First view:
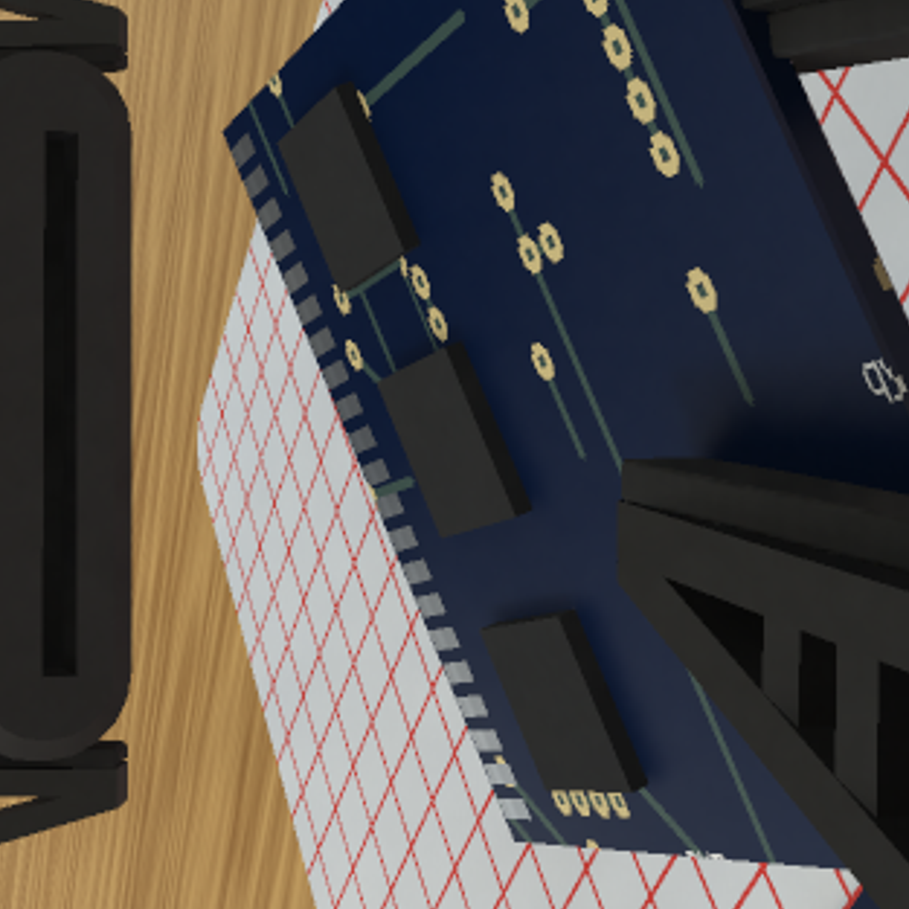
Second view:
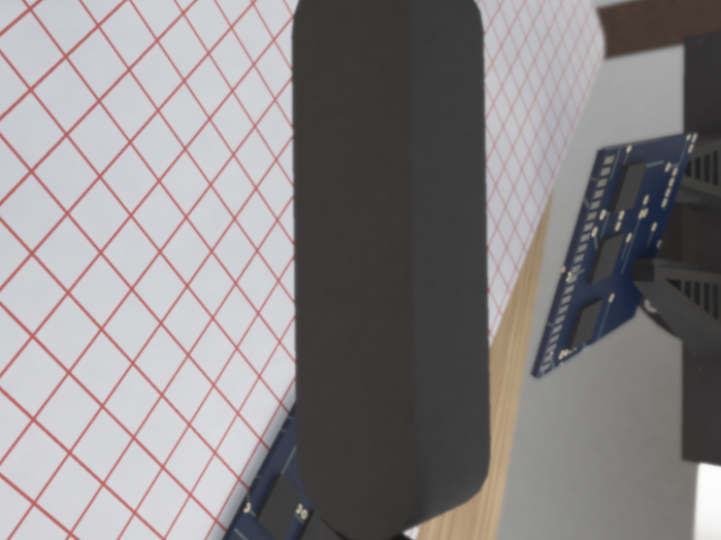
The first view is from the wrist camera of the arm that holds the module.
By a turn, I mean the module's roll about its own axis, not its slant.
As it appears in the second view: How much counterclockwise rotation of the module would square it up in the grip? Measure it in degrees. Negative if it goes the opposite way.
20
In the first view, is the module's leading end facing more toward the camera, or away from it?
Away
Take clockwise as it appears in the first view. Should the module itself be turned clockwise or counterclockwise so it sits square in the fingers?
Clockwise
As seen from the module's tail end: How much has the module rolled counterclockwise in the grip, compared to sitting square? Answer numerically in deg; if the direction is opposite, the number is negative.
20
